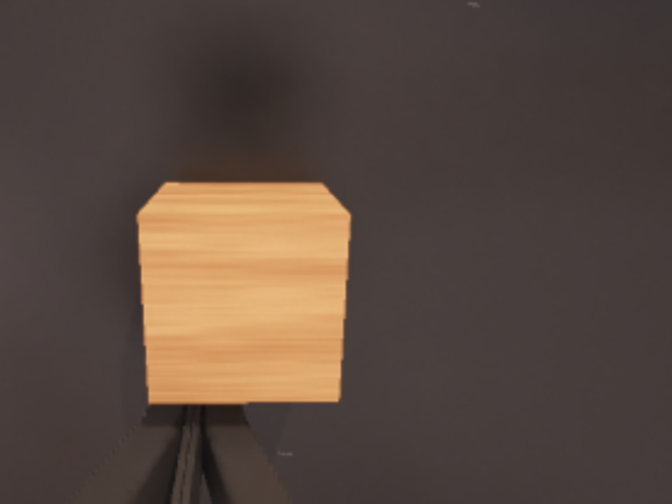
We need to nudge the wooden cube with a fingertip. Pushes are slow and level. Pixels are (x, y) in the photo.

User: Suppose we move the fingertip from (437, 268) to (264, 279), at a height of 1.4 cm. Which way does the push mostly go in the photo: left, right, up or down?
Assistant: left

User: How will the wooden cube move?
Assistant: It slides along with almost no turn.
